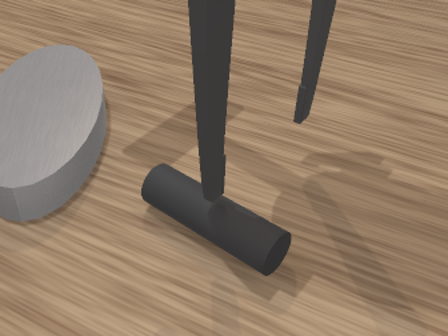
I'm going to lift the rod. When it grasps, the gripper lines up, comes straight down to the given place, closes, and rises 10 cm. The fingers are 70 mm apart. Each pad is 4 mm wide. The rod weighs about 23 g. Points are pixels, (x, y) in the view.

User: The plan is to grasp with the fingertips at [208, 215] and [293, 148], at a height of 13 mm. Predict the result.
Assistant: A finger hits the rod on the way in.
